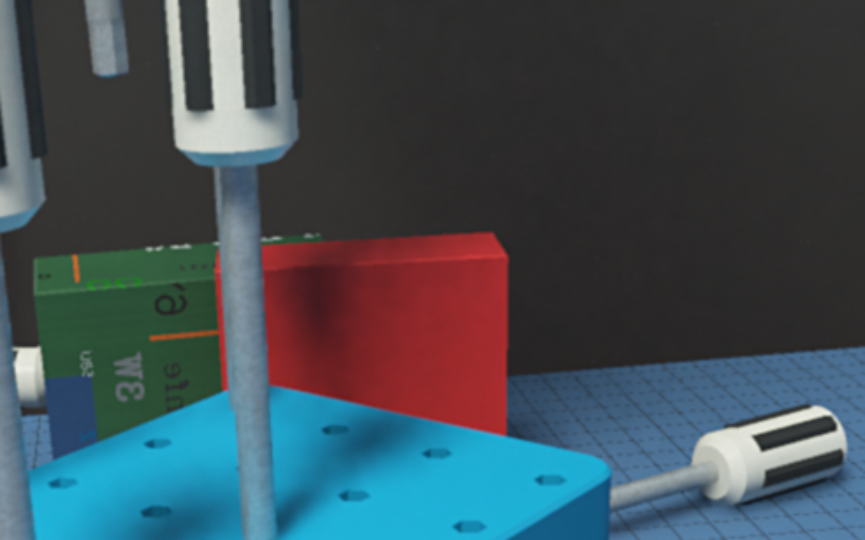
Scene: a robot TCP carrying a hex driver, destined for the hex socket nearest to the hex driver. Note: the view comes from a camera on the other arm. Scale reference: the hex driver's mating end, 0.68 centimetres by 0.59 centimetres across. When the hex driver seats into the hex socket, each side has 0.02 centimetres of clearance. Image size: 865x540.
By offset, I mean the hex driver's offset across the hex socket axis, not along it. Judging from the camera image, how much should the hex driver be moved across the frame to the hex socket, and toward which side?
1.2 mm toward the right
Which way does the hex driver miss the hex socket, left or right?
left
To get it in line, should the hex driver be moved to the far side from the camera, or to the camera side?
To the camera side, 2.5 mm.
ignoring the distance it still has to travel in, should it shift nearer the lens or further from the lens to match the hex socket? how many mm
nearer the lens, 2.5 mm
